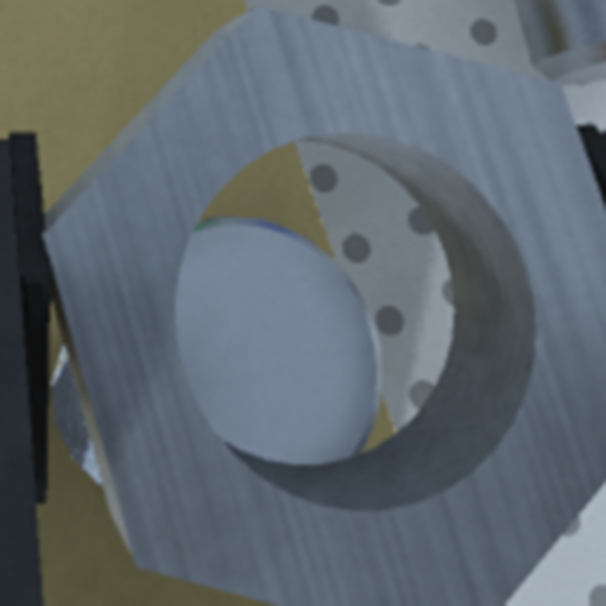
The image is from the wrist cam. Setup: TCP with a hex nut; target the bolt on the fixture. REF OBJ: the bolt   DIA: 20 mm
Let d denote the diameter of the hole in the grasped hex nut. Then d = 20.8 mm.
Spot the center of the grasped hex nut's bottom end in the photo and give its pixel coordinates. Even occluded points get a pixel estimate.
(298, 298)
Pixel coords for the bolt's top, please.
(243, 361)
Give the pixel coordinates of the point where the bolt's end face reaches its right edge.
(376, 361)
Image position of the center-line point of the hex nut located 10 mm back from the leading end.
(330, 308)
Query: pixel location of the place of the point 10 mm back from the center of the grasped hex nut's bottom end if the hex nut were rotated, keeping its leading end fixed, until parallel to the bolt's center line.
(329, 284)
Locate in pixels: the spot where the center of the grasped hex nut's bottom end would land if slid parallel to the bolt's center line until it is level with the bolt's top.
(289, 303)
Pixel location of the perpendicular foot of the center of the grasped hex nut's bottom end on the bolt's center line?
(252, 358)
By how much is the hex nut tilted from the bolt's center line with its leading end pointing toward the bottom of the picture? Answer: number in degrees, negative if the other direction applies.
-8
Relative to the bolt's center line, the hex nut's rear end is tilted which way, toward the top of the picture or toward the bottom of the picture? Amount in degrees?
8° down
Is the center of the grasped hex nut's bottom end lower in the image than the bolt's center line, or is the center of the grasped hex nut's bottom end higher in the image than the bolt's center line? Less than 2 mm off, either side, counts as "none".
Higher
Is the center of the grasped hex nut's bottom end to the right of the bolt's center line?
Yes
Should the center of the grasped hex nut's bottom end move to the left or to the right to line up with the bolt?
Left
